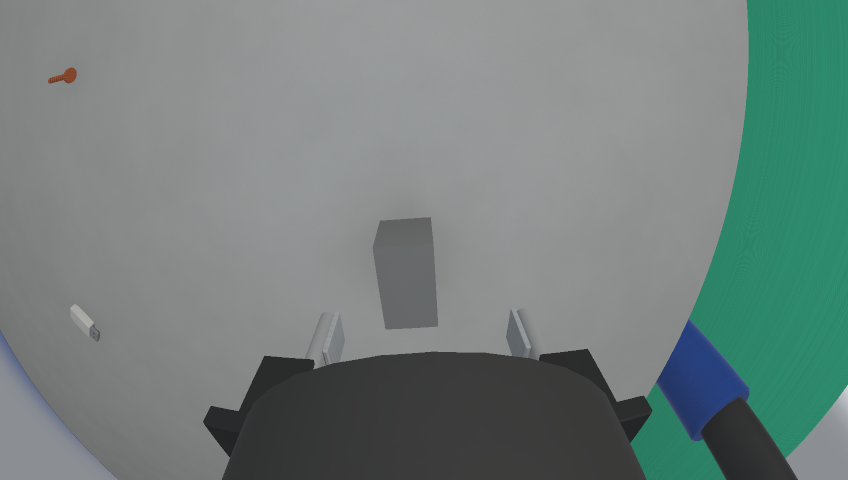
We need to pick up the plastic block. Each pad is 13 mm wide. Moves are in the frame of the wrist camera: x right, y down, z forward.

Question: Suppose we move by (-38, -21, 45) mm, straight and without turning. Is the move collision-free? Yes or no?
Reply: No
